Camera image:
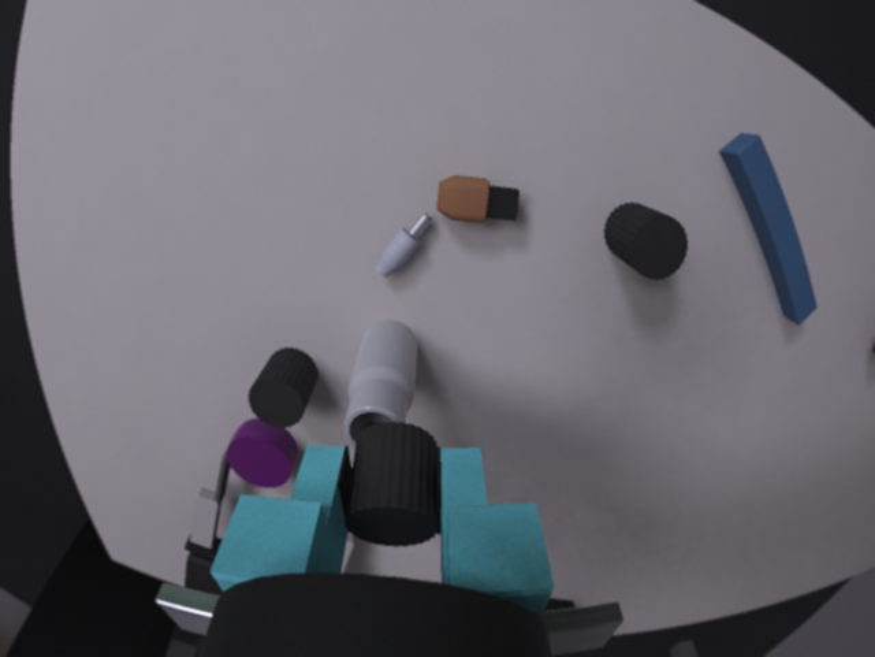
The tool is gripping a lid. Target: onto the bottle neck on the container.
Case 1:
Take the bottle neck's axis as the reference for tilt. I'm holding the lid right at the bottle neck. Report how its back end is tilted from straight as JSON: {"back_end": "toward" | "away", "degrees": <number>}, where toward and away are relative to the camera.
{"back_end": "away", "degrees": 13}

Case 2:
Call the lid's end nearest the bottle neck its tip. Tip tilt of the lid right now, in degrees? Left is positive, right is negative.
+2°

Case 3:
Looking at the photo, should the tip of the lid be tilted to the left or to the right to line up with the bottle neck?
To the right.
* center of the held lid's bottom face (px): (396, 447)
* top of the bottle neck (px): (374, 432)
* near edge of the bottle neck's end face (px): (376, 408)
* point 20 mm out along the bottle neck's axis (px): (367, 472)
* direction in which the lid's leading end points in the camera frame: [0.00, -0.61, 0.79]
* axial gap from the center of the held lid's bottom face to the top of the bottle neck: 7.2 mm
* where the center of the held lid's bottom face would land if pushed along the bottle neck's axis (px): (398, 433)
